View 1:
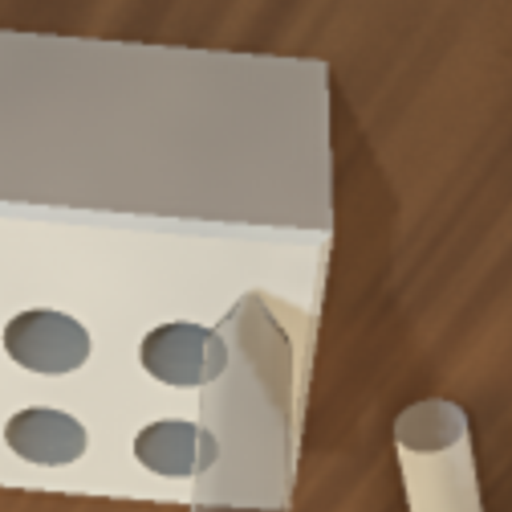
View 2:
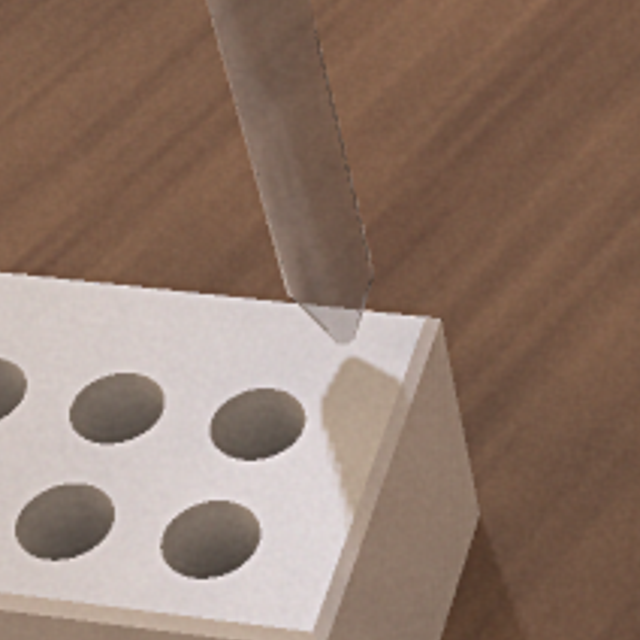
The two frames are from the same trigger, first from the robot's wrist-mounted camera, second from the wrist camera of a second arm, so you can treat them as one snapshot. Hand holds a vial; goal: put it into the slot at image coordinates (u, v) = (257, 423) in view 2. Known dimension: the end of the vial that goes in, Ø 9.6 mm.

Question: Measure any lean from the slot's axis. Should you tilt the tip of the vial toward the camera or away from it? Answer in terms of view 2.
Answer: away

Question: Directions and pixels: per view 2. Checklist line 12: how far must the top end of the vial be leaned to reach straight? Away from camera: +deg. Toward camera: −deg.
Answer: -2°

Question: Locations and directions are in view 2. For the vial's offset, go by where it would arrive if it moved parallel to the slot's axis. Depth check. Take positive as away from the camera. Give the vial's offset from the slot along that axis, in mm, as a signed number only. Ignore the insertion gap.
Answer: +7

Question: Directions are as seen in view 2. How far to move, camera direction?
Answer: 7 mm toward the camera.

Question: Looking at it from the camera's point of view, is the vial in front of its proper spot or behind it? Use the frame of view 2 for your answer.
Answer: behind

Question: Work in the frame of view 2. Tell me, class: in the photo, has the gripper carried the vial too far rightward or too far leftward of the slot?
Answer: It has carried it too far rightward.

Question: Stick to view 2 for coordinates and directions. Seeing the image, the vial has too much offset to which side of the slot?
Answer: The right

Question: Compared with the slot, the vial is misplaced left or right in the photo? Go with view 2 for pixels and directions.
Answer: Right
